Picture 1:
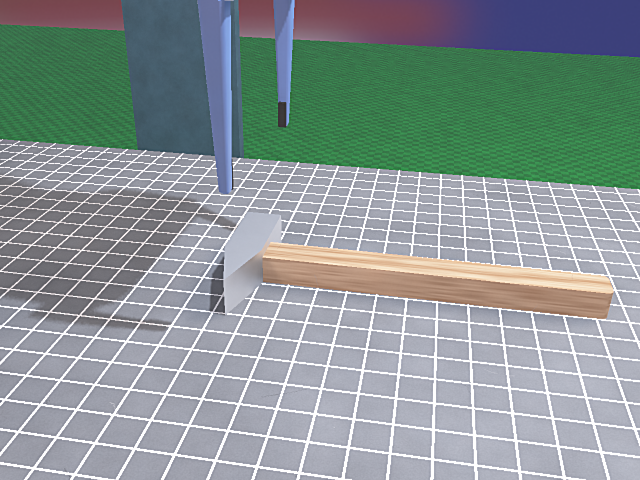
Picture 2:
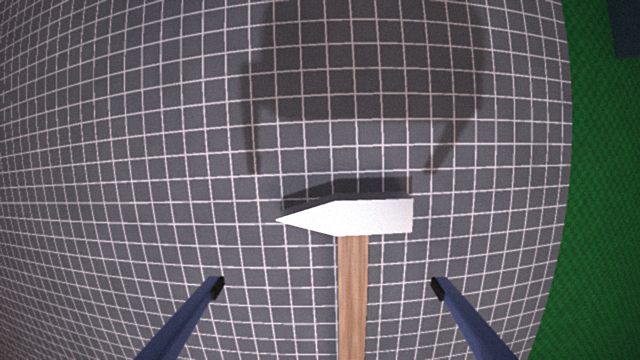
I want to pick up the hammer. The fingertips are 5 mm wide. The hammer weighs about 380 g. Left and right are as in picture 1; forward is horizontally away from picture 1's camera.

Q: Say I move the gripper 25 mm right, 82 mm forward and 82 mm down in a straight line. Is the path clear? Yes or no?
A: No
